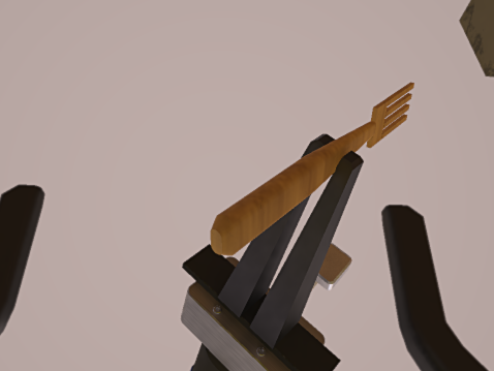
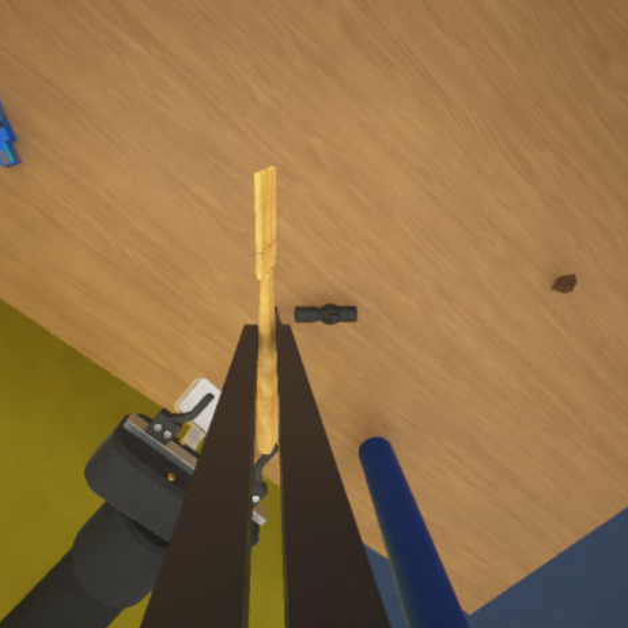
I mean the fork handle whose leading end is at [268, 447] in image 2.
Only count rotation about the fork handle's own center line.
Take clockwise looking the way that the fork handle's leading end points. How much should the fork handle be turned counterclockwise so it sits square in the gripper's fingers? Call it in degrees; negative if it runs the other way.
17
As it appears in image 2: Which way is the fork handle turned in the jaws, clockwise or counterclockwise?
Clockwise
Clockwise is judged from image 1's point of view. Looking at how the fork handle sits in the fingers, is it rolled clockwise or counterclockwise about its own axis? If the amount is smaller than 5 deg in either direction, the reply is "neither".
Counterclockwise
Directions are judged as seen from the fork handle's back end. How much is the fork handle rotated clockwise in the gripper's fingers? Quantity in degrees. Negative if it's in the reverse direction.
17
